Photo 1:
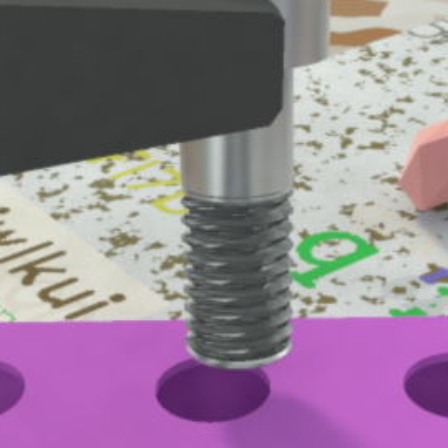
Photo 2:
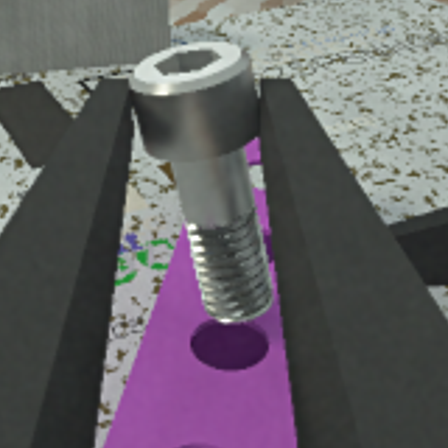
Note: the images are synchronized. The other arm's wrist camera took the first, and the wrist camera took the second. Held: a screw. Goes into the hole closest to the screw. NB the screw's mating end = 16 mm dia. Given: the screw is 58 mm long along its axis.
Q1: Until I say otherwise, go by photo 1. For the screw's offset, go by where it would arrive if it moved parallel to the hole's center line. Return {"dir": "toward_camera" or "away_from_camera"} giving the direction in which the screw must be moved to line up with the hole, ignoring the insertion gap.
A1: {"dir": "away_from_camera"}
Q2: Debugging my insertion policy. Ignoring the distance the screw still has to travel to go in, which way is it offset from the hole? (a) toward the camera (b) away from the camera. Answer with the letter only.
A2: a
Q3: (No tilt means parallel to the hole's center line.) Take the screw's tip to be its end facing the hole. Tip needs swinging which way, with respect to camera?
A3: Away from the camera.
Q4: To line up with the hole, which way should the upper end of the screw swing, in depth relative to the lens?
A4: Toward the lens
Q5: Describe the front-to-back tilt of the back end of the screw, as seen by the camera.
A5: Leaning away from the camera
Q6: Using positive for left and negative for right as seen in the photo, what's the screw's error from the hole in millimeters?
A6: -4.2 mm
